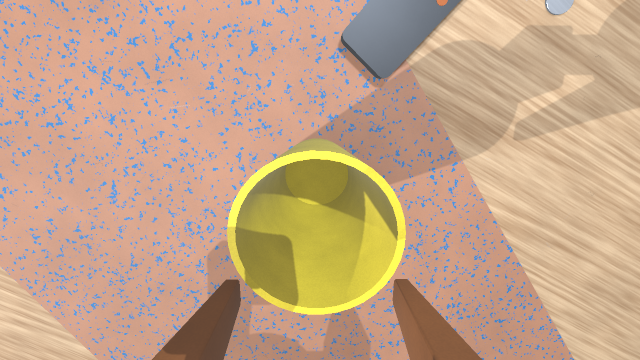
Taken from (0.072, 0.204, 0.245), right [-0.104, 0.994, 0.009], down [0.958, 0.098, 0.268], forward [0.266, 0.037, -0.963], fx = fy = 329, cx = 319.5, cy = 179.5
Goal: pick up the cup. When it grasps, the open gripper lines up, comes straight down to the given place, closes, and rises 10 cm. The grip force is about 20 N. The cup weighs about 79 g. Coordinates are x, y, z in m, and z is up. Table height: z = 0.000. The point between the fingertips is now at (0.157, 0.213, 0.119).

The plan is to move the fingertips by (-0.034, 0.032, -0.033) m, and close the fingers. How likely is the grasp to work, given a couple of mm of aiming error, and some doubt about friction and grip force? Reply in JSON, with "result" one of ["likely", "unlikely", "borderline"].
{"result": "likely"}

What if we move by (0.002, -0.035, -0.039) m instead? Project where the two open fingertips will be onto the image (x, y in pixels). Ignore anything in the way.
(191, 245) and (313, 245)

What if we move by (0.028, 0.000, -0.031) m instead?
(250, 301) and (372, 300)

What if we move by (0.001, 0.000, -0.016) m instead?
(247, 273) and (385, 273)
